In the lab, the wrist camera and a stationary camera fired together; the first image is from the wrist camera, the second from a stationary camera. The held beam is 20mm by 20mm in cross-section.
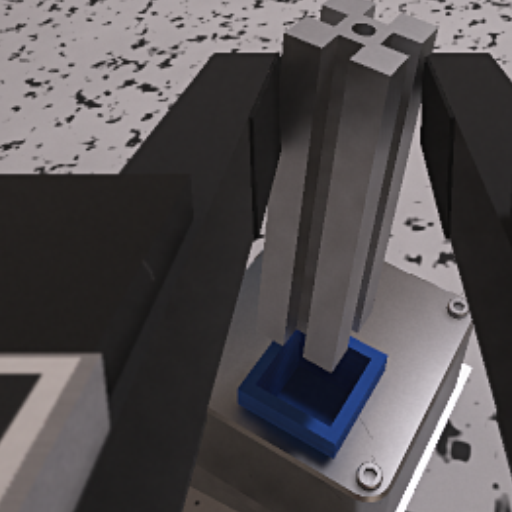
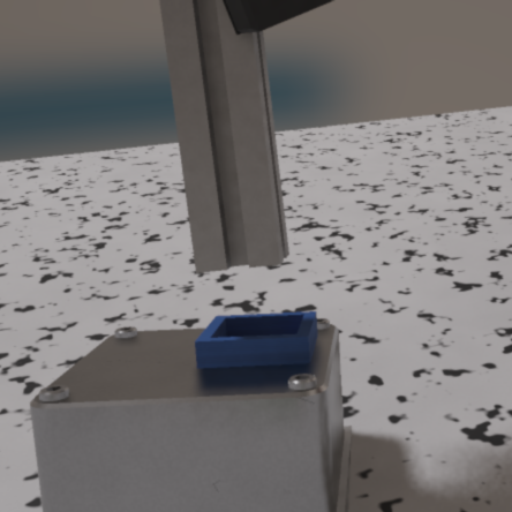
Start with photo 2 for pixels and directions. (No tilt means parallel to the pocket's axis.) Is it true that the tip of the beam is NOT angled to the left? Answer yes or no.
yes
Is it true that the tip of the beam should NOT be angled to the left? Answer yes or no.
no
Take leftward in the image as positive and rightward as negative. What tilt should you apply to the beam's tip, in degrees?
3°
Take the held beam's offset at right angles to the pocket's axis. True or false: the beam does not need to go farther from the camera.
False
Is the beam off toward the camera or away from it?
toward
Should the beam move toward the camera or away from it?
away
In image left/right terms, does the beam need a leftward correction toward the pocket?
No
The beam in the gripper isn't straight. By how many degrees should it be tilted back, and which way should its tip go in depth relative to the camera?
3°, tip away from the camera
